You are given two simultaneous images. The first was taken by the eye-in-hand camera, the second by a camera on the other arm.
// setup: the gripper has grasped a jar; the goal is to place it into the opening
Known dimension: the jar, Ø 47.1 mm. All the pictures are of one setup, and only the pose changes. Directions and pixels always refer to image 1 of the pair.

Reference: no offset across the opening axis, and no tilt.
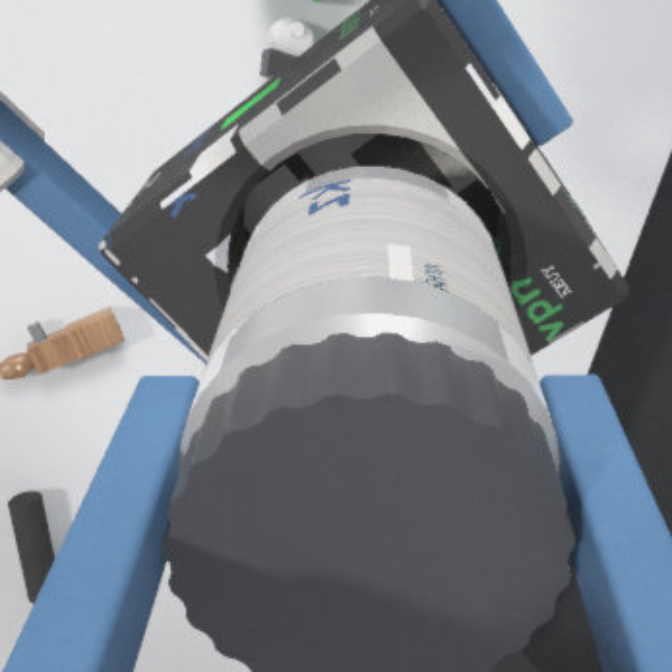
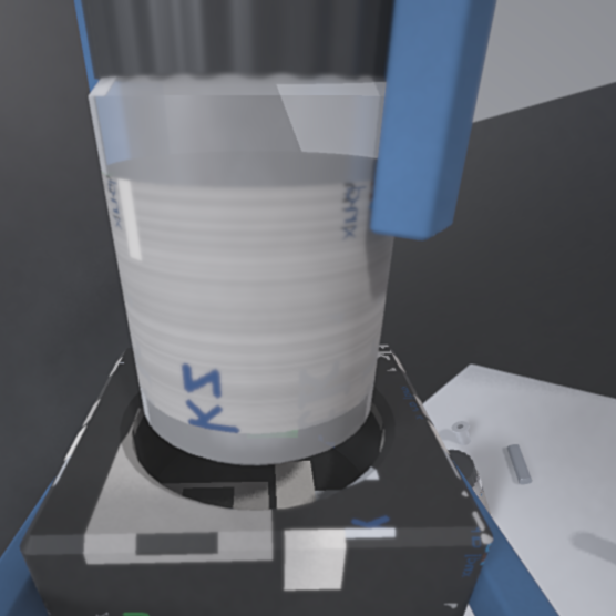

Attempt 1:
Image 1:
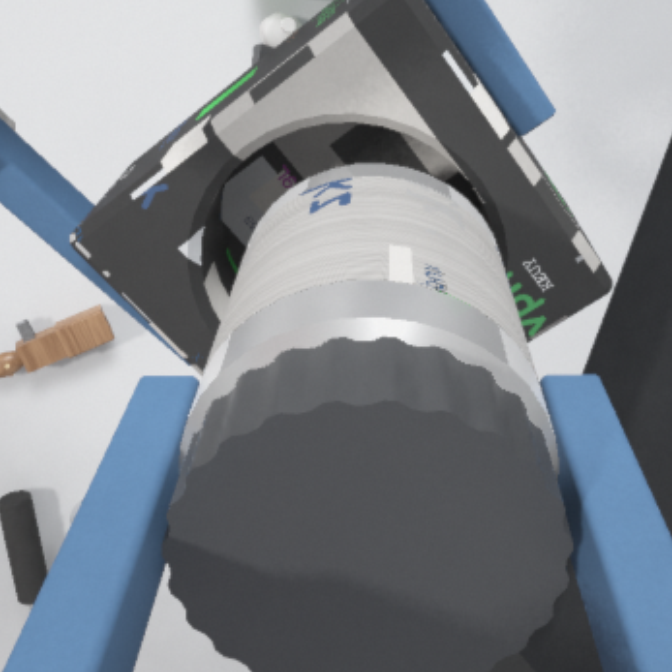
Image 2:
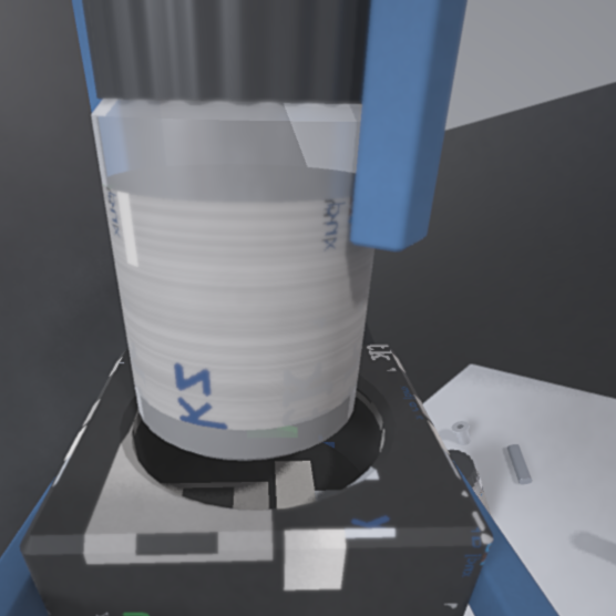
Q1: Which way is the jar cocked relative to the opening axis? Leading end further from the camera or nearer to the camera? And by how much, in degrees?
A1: Nearer, 1.0°
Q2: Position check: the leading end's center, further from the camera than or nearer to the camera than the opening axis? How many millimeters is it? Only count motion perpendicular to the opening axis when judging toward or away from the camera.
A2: Further, 1.8 mm
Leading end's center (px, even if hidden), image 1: (372, 283)
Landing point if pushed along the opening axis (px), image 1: (372, 281)
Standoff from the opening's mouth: 0.6 mm

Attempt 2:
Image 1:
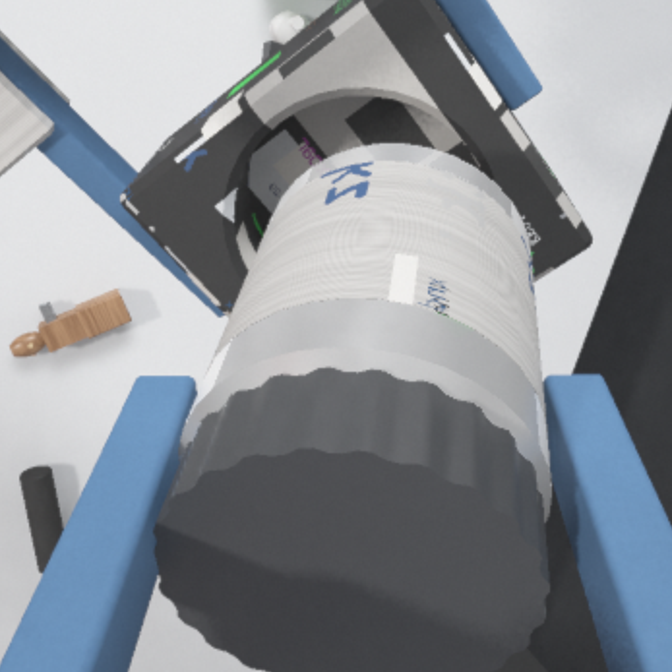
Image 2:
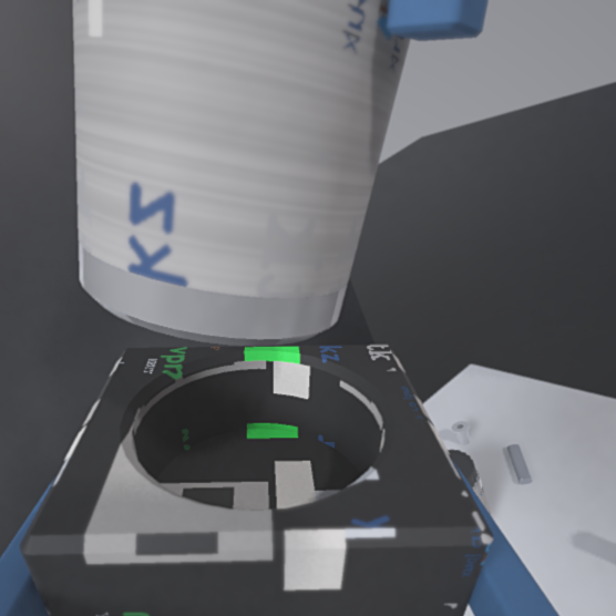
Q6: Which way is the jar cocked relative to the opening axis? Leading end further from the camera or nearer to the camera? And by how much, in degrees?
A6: Nearer, 8.6°
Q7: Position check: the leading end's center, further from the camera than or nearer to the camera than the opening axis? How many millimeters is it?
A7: Nearer, 4.0 mm
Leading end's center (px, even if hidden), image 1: (397, 259)
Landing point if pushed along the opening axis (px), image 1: (394, 209)
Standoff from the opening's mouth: 25.5 mm

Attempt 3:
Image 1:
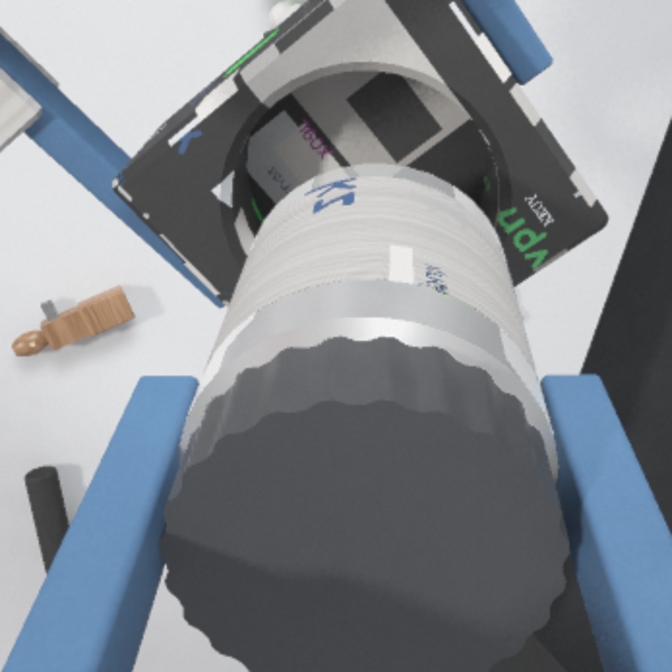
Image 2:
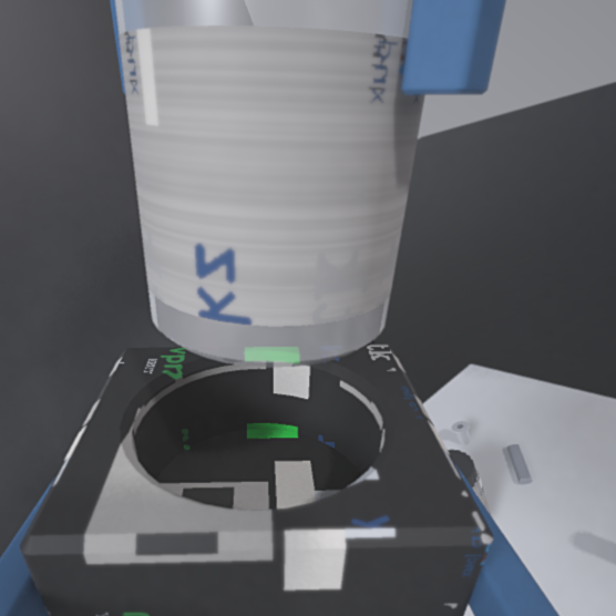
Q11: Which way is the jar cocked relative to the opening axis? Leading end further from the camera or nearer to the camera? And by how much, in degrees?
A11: Nearer, 1.0°
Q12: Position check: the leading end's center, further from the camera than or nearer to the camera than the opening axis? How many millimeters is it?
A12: Further, 6.8 mm
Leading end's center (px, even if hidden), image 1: (377, 283)
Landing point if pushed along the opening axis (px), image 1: (377, 241)
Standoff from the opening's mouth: 19.1 mm

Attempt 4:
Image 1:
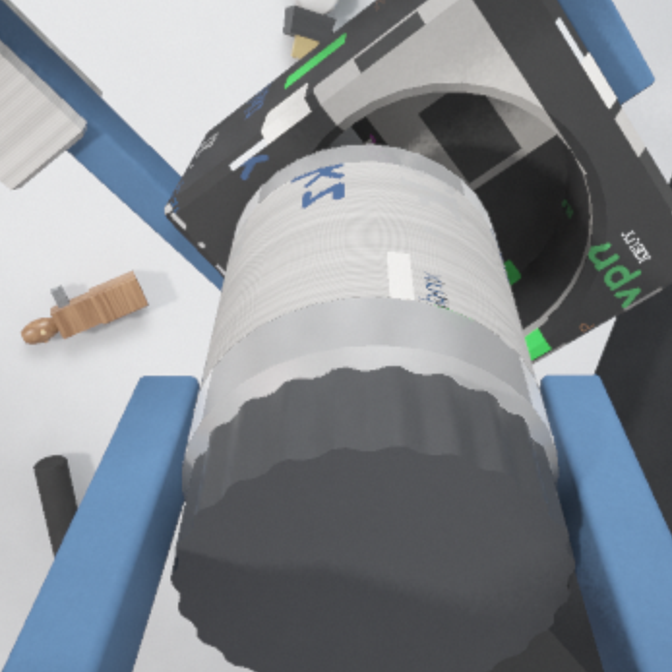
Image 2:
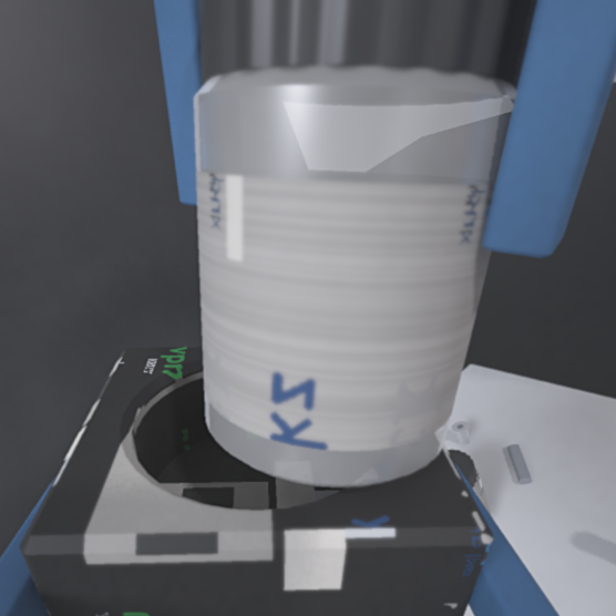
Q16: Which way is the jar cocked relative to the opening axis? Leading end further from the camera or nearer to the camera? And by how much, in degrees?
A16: Nearer, 5.4°
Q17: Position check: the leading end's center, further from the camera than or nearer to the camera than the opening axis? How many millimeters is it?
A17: Further, 1.2 mm
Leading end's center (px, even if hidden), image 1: (364, 260)
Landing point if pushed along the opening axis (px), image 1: (364, 255)
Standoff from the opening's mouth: 2.2 mm

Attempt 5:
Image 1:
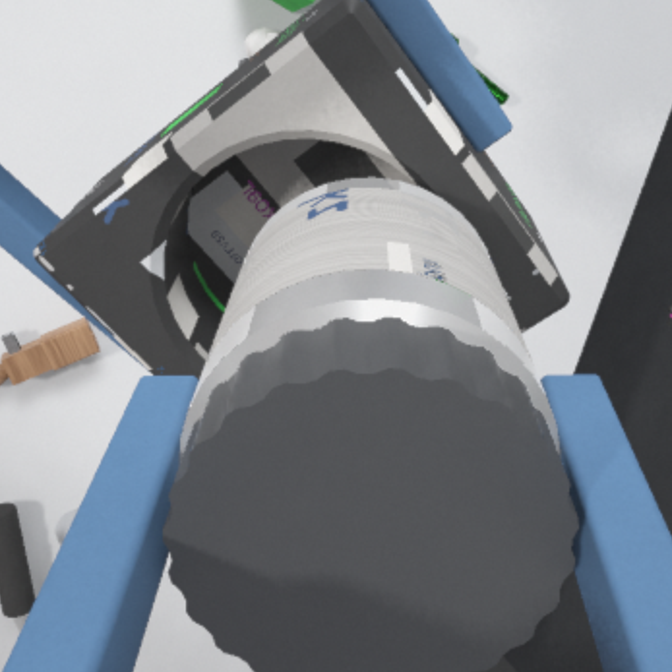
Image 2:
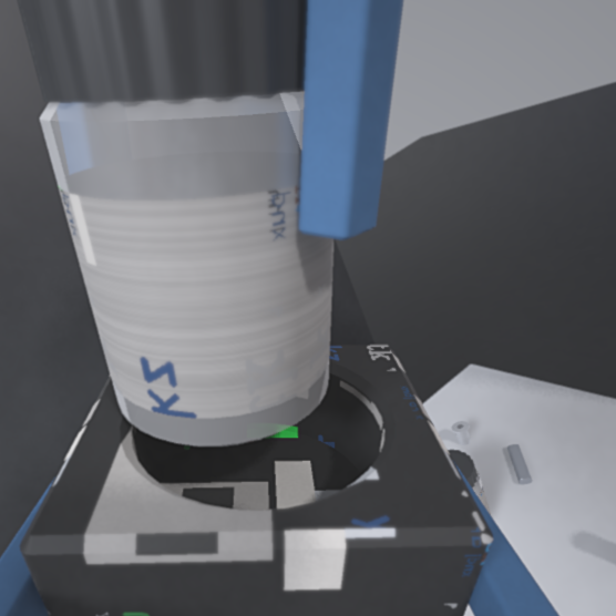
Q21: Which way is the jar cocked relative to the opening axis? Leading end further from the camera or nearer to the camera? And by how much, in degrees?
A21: Further, 3.0°
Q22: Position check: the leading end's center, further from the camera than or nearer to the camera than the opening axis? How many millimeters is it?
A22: Further, 0.9 mm
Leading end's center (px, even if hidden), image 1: (368, 298)
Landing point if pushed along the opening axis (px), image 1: (368, 294)
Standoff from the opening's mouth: 1.7 mm
